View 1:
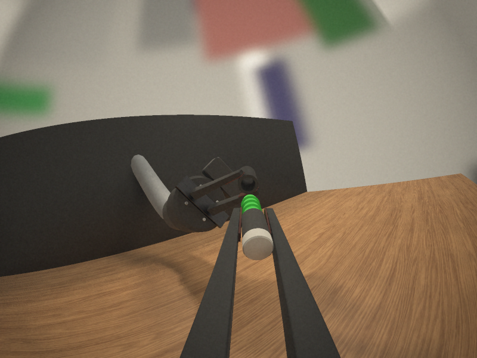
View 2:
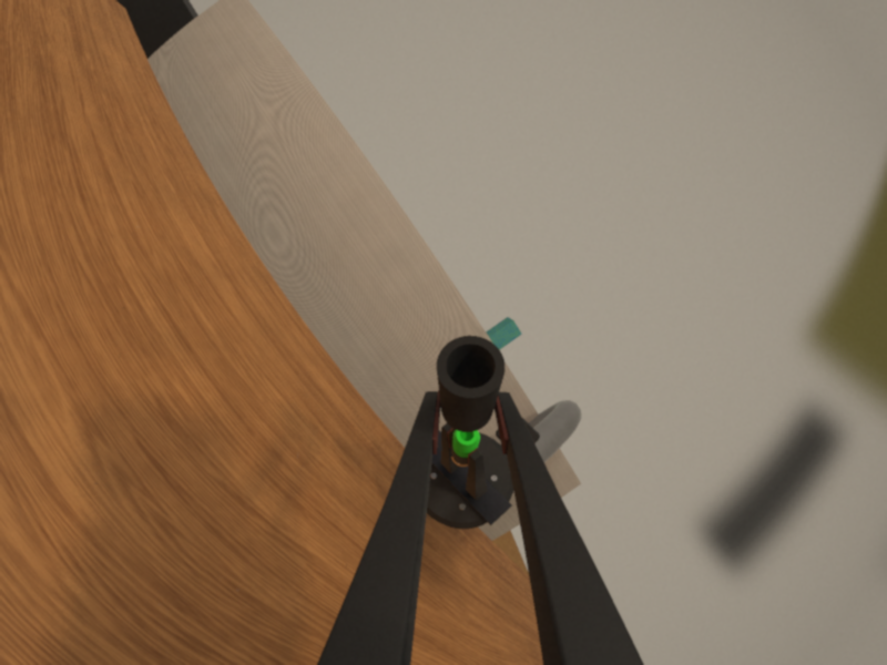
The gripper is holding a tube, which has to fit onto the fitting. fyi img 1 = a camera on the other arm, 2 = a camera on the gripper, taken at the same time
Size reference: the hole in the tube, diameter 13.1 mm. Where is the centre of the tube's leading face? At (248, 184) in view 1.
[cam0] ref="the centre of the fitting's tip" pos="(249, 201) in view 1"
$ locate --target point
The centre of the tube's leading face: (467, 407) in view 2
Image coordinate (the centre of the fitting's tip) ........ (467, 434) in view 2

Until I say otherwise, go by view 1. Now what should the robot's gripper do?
Move the tube 1 mm left and 1 mm toward the camera. Then push it straight on.
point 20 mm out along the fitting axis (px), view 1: (248, 191)
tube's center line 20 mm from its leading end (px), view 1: (247, 178)
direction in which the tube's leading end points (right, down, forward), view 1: [0.00, 0.29, -0.96]
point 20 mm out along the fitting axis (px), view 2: (468, 423)
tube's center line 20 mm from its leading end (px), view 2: (469, 386)
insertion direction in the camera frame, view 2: [0.02, 0.49, 0.87]
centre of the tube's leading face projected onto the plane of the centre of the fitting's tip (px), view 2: (463, 433)
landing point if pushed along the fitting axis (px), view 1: (251, 202)
